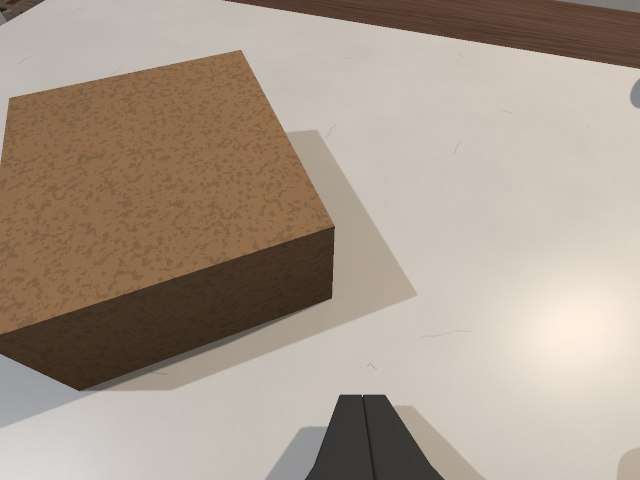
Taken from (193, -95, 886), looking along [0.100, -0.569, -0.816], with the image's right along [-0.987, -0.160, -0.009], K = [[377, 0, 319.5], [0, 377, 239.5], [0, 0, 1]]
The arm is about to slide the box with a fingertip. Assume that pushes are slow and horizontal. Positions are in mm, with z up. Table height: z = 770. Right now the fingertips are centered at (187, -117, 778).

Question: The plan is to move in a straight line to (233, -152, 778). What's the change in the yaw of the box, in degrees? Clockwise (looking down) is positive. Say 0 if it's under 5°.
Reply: 0
